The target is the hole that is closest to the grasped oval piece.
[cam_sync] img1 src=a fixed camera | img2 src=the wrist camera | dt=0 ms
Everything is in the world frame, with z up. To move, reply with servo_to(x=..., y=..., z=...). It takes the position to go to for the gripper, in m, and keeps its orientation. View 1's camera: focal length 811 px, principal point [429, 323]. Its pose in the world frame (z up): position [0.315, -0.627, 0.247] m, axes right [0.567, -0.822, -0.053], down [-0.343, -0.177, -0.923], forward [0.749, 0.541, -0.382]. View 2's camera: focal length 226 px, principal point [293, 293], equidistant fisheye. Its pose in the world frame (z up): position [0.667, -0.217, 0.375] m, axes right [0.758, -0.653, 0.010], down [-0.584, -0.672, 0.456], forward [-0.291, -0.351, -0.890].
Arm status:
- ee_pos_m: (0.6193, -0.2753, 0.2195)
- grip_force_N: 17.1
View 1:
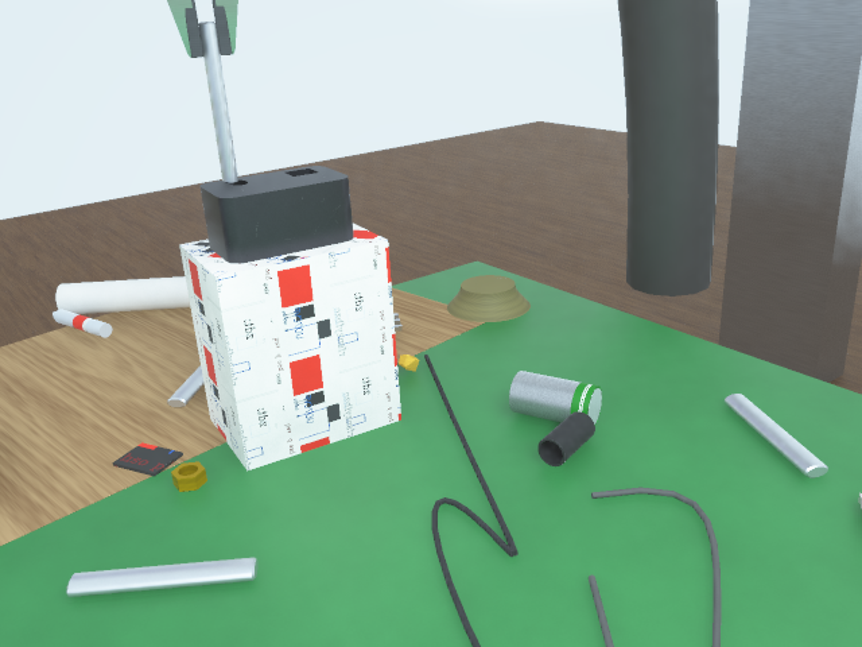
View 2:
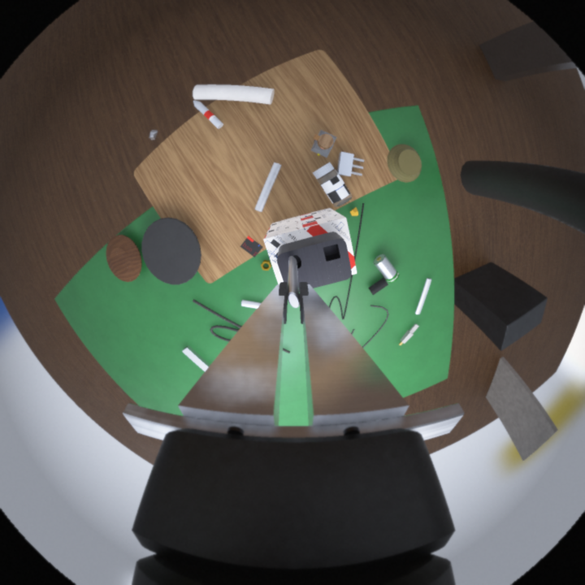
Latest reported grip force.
17.1 N
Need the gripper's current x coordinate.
0.6193 m
